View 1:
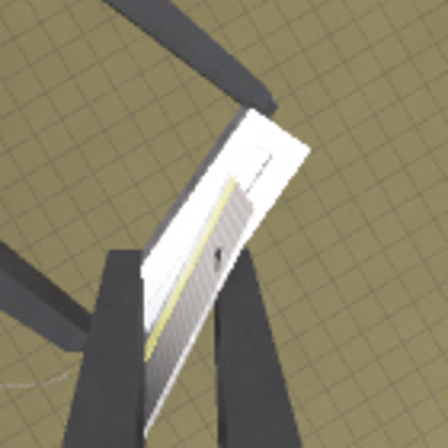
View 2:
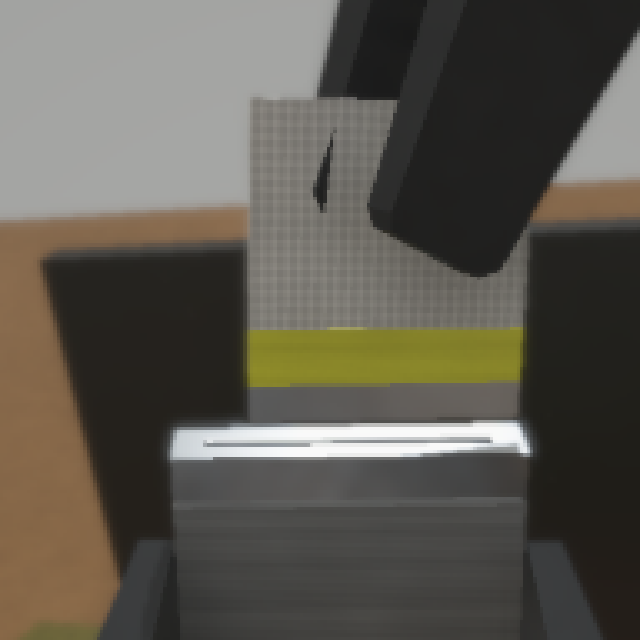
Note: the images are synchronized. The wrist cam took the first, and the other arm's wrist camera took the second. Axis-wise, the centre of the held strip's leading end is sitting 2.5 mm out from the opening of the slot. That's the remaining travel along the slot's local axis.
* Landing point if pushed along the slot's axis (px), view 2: [384, 441]

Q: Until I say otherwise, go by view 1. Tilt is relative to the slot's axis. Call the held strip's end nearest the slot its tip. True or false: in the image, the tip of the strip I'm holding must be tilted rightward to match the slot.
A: True

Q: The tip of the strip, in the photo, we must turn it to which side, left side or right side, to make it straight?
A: right
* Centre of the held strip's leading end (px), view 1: [179, 275]

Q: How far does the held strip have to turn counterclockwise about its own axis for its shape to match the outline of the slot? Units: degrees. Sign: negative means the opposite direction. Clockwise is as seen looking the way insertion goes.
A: -9

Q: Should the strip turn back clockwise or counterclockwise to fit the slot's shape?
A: clockwise

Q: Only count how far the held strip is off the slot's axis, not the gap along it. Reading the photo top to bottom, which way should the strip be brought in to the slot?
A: Toward the top
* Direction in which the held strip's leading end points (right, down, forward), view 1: [-0.06, -0.22, 0.97]
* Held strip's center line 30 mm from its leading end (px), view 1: [193, 326]
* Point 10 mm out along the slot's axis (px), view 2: [348, 352]

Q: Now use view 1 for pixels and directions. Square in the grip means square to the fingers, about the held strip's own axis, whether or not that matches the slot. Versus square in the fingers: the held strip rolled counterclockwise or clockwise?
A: Clockwise
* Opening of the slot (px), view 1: [197, 249]
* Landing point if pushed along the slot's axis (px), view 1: [179, 273]

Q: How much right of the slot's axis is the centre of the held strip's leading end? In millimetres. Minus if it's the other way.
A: -2

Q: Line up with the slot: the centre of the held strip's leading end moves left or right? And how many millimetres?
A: Right, 2 mm
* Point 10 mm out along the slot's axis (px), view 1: [199, 258]
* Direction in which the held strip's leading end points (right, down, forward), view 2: [-0.03, 0.93, 0.36]
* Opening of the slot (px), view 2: [349, 441]

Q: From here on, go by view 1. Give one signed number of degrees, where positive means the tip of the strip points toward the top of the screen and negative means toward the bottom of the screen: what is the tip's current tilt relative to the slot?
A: 3

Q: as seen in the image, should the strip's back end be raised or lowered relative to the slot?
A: it should be raised.
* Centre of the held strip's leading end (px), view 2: [384, 419]

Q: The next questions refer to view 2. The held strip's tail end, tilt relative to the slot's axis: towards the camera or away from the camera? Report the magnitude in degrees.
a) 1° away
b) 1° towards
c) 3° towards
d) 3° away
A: d

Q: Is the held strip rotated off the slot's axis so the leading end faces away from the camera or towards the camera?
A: Towards
